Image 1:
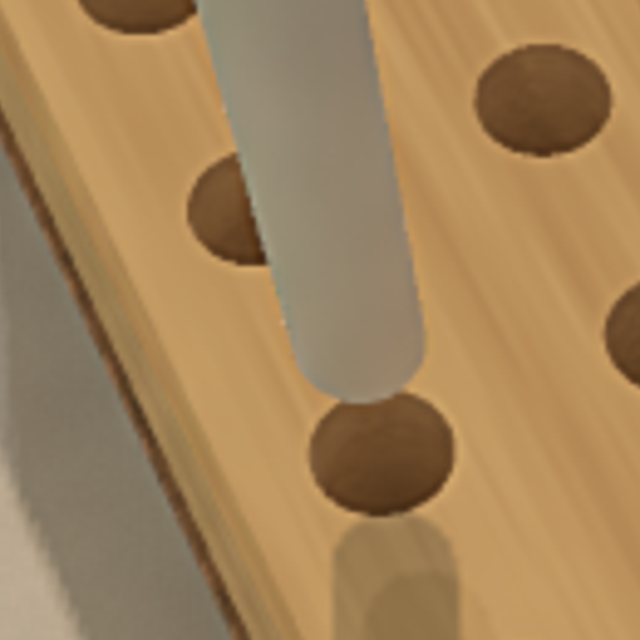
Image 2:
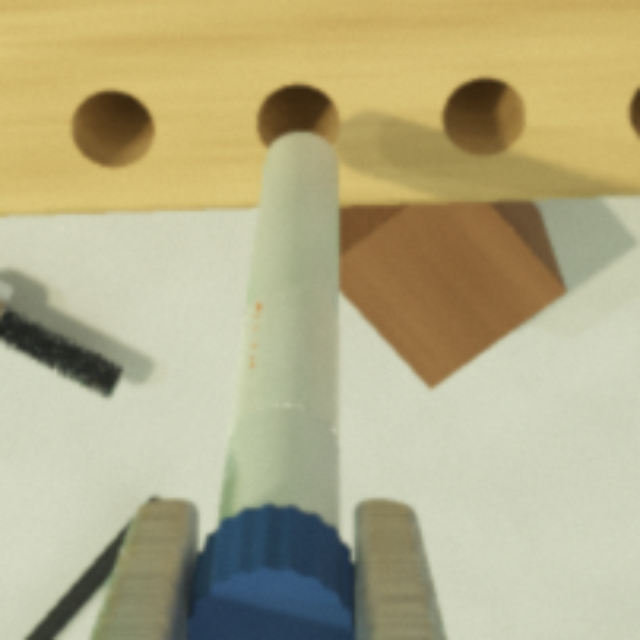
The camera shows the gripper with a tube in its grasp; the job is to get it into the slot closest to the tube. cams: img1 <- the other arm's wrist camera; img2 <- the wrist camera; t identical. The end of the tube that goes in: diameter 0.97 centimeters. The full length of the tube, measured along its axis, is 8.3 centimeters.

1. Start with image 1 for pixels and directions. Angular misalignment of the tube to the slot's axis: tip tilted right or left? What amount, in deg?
0°

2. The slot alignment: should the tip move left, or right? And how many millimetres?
left, 0.2 mm

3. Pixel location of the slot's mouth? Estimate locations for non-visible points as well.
x=382, y=452

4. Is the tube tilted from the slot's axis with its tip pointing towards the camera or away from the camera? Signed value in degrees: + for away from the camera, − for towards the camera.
0

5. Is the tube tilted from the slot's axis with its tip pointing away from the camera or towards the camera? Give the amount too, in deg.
0°

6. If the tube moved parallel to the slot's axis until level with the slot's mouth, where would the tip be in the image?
x=386, y=460

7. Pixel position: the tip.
x=362, y=352

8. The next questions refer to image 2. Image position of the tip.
x=302, y=163

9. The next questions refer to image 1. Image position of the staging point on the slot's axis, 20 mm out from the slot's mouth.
x=346, y=293

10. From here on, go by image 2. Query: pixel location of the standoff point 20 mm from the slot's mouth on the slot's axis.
x=294, y=182

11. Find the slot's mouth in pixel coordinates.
x=298, y=123

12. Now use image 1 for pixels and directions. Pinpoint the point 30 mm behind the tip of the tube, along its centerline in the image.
x=292, y=49

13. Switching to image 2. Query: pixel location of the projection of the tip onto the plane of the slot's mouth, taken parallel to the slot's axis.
x=304, y=123

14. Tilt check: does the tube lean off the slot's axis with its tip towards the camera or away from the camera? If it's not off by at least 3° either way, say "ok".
ok
